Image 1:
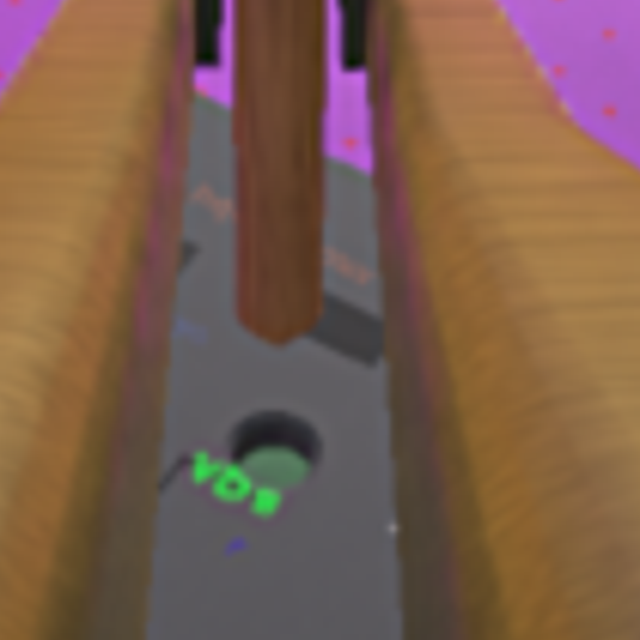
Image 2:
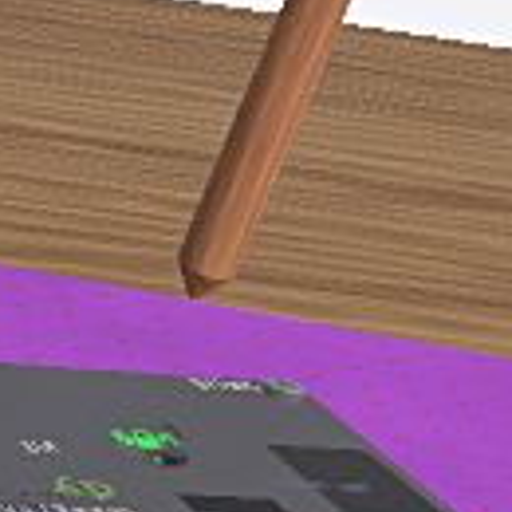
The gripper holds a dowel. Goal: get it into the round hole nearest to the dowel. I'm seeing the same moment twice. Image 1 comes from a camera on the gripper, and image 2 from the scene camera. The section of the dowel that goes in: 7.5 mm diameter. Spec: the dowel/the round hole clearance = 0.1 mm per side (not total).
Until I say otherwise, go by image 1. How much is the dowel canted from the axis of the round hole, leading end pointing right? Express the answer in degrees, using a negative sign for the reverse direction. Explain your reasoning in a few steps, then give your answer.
Leading end at (277, 340)
30 mm back along its center line: (280, 106)
If it were straight, that would be at (276, 154)
The difference has a component of 3.7 px right
At about 12.83 px/mm, that's 3.7 / 12.83 = 0.3 mm
Its tail end leans asin(0.3 / 30) = 1° that way, so its leading end points left
=> -1
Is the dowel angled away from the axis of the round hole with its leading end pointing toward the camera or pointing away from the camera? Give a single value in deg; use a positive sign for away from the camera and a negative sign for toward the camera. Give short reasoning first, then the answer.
If it were straight, the dowel would be seen about 30° from end-on
It's seen about 40° from end-on
Its tail end leans 40 - 30 = 10° away from the camera, so its leading end points toward the camera
=> -10
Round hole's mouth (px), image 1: (273, 451)
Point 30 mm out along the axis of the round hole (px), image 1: (271, 298)
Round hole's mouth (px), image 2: (152, 452)
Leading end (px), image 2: (192, 296)
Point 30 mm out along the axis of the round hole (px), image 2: (207, 230)
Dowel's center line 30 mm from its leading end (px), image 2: (282, 83)
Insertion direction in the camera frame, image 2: [-0.19, 0.95, 0.25]
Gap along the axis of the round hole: 21.5 mm
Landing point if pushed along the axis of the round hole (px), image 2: (154, 454)
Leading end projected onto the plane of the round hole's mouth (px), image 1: (278, 446)
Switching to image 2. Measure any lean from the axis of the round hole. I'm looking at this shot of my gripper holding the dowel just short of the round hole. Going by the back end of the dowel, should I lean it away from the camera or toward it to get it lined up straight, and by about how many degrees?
Away from the camera, 5°
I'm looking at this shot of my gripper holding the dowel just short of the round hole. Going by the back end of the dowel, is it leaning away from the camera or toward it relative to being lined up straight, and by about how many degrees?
Toward the camera, 5°
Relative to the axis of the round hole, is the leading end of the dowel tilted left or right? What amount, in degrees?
Left, 8 degrees
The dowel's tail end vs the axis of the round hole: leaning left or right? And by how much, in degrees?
Right, 8 degrees
